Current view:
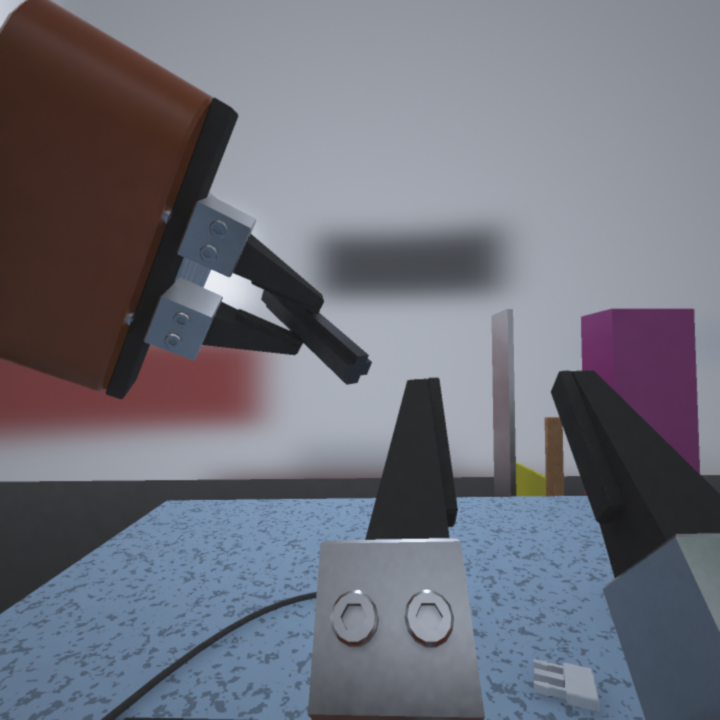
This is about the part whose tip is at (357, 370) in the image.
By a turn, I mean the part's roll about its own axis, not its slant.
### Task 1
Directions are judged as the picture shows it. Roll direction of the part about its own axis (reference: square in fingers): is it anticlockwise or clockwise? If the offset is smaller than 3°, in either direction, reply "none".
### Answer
Anticlockwise
